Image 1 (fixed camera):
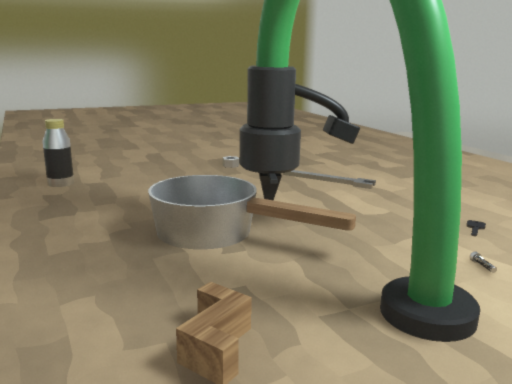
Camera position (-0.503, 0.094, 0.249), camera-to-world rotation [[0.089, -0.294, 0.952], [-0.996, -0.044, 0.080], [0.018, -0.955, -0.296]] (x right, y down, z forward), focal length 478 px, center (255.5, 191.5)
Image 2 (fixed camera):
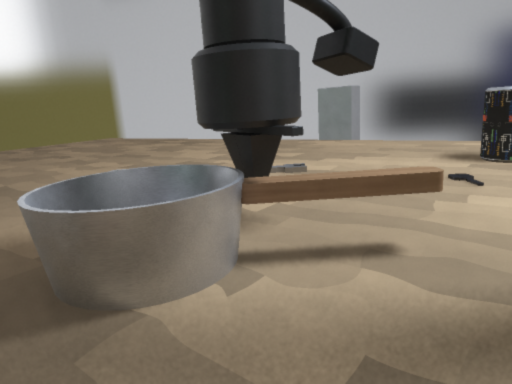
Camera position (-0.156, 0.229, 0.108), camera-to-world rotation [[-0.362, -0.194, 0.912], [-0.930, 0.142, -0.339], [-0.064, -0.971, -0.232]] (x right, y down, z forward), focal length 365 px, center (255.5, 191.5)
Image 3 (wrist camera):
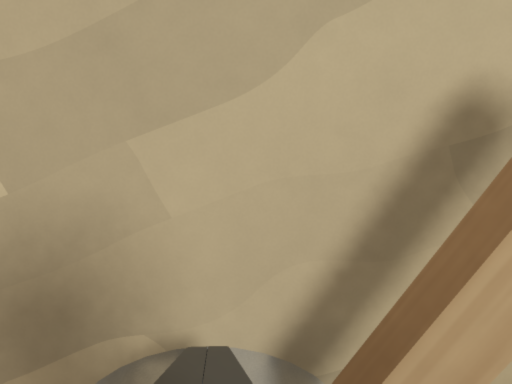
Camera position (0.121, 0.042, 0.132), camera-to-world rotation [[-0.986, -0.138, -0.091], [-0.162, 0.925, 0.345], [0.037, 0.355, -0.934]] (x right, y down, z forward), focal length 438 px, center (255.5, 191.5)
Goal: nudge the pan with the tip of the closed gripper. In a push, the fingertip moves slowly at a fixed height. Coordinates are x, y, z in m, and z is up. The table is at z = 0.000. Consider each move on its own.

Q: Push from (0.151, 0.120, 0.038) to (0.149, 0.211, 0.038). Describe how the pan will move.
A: It slides, and turns counterclockwise by about 30° (seen from above).

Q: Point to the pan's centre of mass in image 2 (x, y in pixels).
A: (159, 232)

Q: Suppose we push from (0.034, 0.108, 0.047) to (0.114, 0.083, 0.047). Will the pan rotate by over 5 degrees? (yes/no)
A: yes

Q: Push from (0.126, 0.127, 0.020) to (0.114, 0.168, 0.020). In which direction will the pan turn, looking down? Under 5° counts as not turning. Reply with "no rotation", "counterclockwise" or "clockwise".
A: no rotation

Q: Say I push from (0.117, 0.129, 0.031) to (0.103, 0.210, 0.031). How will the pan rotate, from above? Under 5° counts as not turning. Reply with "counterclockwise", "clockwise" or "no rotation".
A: no rotation
